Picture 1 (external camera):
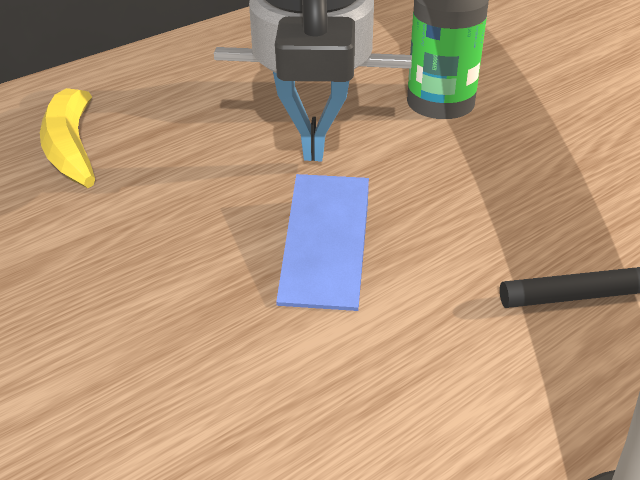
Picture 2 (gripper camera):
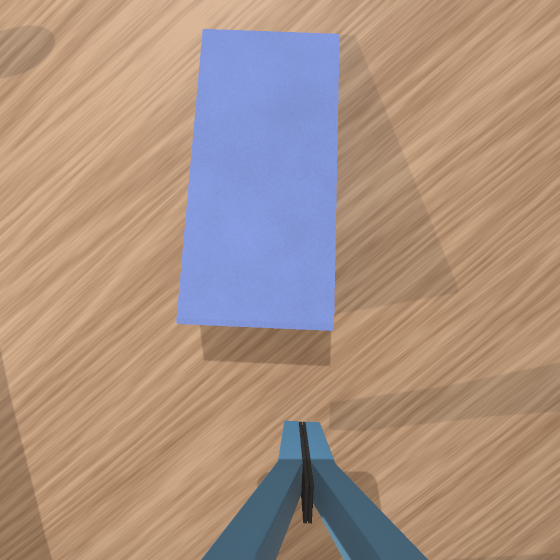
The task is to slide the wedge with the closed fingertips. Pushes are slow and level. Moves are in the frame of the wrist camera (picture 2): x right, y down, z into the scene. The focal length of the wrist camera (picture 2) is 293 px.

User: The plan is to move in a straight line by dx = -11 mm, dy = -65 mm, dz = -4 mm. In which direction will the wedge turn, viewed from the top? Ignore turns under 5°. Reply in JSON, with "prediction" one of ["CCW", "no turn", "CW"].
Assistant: {"prediction": "no turn"}

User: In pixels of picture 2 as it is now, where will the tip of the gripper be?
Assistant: (272, 264)

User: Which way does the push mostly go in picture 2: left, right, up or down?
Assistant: up

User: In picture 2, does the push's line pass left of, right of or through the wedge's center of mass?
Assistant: Through it
